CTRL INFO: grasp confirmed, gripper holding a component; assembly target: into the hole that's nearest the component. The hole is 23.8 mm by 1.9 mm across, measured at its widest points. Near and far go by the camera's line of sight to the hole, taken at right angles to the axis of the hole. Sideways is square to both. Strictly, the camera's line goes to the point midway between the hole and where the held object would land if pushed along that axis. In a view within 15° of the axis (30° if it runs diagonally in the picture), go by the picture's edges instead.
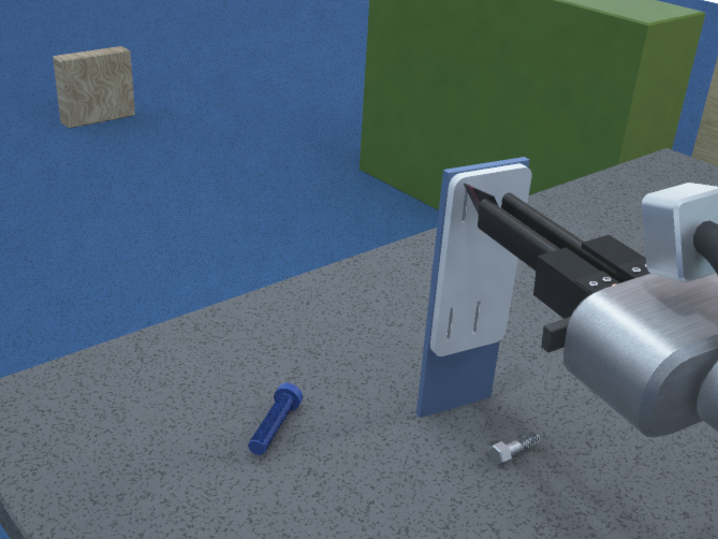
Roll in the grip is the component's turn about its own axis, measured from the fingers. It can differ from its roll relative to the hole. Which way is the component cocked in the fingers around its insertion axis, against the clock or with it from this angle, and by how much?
Against the clock, 26°

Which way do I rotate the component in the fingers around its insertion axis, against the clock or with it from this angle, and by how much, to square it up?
With the clock, 26°

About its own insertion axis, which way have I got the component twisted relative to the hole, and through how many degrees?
Counterclockwise, through 30 degrees.

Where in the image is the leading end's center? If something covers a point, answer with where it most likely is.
(471, 198)

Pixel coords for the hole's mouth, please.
(465, 203)

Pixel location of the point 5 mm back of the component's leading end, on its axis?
(476, 200)

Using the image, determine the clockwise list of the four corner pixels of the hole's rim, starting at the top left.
(466, 185), (469, 184), (464, 221), (461, 221)

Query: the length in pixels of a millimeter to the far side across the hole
1.2

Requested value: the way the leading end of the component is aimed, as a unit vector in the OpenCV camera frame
[-0.48, -0.35, 0.80]

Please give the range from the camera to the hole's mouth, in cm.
53.7 cm

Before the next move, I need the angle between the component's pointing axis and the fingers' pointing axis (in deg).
8 degrees

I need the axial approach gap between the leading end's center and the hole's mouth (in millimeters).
1.3 mm

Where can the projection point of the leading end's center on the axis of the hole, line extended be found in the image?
(466, 204)

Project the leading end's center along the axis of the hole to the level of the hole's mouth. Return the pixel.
(470, 197)

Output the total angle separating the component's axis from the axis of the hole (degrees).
8 degrees
